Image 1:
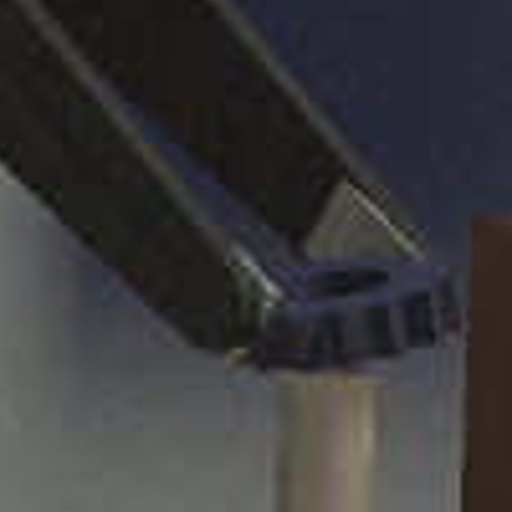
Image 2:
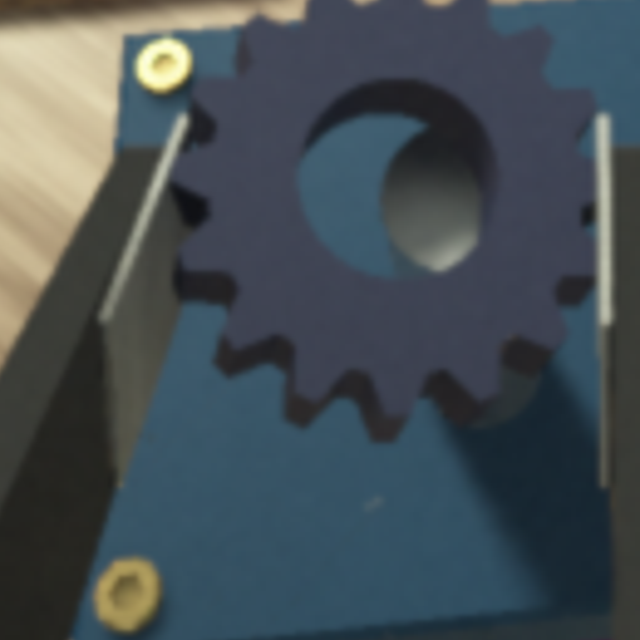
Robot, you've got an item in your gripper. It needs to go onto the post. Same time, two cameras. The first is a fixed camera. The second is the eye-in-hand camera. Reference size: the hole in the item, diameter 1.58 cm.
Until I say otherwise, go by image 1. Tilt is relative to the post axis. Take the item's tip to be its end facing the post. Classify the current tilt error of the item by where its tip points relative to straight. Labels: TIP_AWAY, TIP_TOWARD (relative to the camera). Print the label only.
TIP_AWAY

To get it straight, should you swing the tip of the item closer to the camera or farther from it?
closer

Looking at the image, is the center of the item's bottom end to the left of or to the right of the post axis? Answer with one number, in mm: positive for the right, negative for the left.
1.6

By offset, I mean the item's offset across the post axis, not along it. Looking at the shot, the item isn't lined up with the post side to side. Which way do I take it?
Left

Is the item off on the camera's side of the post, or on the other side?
the other side

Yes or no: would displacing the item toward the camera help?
Yes

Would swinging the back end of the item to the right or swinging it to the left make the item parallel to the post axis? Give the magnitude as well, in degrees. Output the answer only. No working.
10 degrees right

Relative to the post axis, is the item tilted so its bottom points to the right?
Yes
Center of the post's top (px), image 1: (327, 371)
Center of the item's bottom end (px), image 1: (340, 337)
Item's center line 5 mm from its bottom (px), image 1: (335, 302)
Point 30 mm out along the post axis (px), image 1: (335, 154)
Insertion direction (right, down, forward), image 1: [-0.02, 1.00, 0.08]
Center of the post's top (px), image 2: (457, 193)
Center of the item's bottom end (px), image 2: (385, 209)
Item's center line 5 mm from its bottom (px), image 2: (394, 187)
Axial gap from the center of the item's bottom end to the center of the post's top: 4.2 mm
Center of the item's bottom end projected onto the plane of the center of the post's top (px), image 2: (389, 228)
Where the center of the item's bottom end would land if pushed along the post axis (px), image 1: (339, 367)

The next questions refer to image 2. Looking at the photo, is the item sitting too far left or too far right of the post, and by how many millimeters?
Too far left, 6.0 mm

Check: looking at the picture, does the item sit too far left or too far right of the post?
Too far left

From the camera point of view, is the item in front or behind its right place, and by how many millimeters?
In front, 1.6 mm
